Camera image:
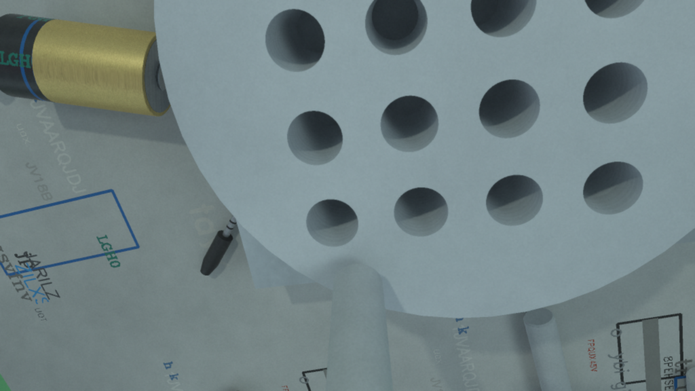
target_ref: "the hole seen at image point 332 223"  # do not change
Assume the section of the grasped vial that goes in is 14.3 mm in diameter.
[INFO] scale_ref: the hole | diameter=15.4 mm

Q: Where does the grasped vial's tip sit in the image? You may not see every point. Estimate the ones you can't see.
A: (357, 283)
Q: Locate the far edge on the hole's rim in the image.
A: (328, 246)
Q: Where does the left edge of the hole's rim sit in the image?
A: (306, 218)
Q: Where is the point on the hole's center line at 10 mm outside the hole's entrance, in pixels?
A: (328, 239)
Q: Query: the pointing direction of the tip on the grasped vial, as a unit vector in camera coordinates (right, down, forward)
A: [0.01, -0.37, 0.93]
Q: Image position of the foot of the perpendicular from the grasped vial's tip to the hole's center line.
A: (329, 233)
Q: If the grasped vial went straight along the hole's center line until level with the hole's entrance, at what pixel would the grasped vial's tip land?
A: (359, 271)
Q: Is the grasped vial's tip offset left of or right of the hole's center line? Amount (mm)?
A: right, 10.5 mm
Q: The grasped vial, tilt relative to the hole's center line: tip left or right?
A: left
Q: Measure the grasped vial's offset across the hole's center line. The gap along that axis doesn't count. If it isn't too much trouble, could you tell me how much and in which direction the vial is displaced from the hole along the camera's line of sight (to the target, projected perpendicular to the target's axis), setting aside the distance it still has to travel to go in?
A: 14.4 mm away from the camera
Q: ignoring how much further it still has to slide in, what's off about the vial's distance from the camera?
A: it's too far
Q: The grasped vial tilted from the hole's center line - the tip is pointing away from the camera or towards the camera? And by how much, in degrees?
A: away, 0.9°
